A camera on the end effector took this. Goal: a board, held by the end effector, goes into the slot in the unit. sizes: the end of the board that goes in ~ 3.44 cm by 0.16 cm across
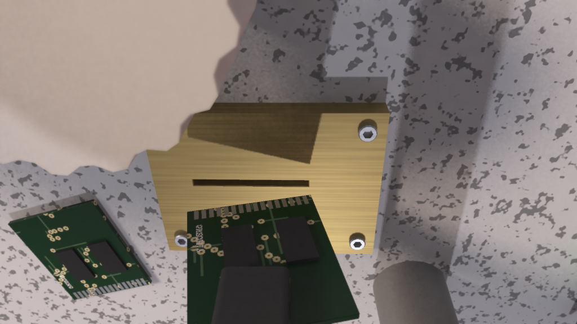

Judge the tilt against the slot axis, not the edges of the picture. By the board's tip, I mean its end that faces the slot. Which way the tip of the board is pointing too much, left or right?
It points too much to the left.
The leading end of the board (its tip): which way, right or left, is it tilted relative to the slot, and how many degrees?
Left, 13.8°
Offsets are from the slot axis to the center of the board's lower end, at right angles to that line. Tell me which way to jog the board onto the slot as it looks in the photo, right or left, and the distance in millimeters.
Left, 1.2 millimeters
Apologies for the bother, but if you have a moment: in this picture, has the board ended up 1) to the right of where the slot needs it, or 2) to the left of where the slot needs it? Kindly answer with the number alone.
1
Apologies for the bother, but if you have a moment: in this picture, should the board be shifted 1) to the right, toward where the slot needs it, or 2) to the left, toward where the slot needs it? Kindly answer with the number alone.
2
